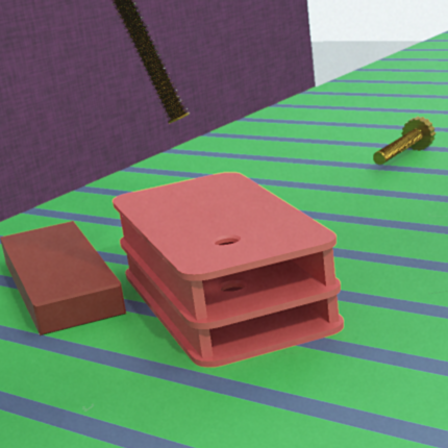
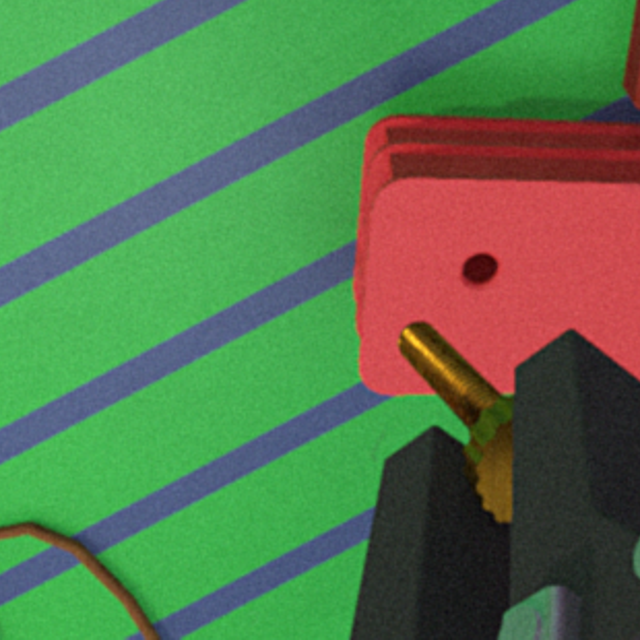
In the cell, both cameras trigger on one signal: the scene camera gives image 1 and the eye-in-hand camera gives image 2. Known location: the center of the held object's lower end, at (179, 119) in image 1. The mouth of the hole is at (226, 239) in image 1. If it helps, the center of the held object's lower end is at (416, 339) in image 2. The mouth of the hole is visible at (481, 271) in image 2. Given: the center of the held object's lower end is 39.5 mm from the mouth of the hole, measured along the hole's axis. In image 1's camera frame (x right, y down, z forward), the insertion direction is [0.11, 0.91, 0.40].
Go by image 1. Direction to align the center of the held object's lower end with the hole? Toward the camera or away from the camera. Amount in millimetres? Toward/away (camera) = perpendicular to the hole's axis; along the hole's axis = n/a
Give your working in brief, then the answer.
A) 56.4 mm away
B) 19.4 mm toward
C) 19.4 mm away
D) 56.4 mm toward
Image 1: tip at (179, 119), hole at (226, 239)
Image 2: tip at (416, 339), hole at (481, 271)
Let g be the gap along the axis, d the offset away from image 1's camera, and s the offset to the right in image 1
s ≈ -7.8 mm
In image 1 it looks 30.7 mm out along the axis: 0.94 g + 0.33 d = 30.7
In image 2 it looks -11.4 mm across the axis (right is positive): 0.82 d - 0.58 s = -11.4
Solving: g = 39.5 mm, d = -19.4 mm
So: C
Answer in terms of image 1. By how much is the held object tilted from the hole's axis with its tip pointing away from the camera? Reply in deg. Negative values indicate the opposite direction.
-9
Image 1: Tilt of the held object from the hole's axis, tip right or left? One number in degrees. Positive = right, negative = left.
17
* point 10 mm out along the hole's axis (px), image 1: (221, 205)
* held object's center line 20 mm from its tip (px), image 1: (142, 41)
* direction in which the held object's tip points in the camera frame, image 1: [0.41, 0.87, 0.26]
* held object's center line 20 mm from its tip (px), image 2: (468, 394)
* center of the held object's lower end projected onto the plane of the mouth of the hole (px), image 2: (396, 205)
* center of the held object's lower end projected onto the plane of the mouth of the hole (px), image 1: (201, 268)
